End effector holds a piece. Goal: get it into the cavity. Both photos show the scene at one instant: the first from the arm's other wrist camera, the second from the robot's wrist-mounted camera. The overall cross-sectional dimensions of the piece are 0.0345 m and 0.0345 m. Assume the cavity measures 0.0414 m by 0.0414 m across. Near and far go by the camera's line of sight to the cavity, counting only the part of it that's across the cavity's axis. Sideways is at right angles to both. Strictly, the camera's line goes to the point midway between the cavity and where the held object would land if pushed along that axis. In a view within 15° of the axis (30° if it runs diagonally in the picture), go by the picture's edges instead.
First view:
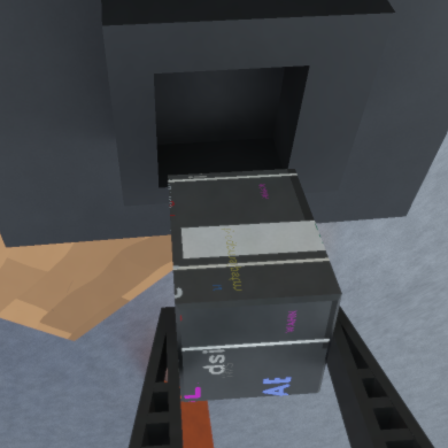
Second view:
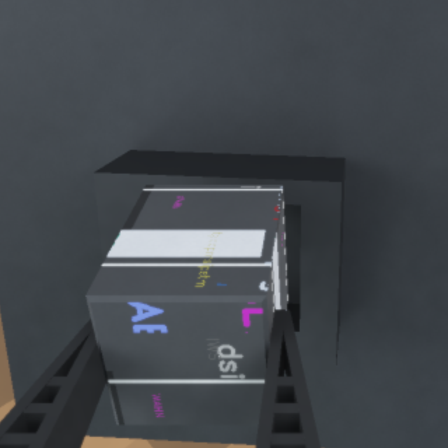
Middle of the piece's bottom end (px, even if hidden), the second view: (221, 241)
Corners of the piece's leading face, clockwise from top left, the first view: (171, 176), (290, 169), (280, 259), (176, 265)
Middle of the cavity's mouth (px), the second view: (232, 267)
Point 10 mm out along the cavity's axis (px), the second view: (225, 280)
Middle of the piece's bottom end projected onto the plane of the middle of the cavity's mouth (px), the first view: (219, 172)
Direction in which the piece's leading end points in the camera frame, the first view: [-0.06, -0.67, 0.74]
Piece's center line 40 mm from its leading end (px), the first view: (248, 322)

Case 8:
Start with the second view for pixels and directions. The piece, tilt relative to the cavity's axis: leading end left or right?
Left

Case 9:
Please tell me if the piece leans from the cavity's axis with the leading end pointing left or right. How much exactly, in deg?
Left, 8°
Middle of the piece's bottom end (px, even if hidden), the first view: (229, 220)
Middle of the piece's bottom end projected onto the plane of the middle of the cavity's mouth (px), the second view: (235, 218)

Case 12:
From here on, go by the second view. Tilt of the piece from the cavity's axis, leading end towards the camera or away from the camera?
Towards

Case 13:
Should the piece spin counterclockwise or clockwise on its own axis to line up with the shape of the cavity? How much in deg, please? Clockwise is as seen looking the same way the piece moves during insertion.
Clockwise, 1°
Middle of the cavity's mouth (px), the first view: (227, 132)
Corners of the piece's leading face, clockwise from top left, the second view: (151, 186), (279, 186), (284, 291), (168, 291)
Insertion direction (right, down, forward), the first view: [-0.12, -0.79, 0.60]
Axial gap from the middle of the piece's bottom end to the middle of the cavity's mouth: 20.3 mm

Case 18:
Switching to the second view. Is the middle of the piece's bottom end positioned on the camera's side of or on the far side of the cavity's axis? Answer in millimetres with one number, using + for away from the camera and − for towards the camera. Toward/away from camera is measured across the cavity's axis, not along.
-14.5

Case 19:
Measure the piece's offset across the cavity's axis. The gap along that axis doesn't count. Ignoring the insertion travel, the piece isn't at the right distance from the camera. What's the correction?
Move it farther from the camera.
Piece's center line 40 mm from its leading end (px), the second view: (194, 336)

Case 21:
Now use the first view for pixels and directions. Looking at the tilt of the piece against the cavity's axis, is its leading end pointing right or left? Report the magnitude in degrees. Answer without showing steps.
Right, 1°
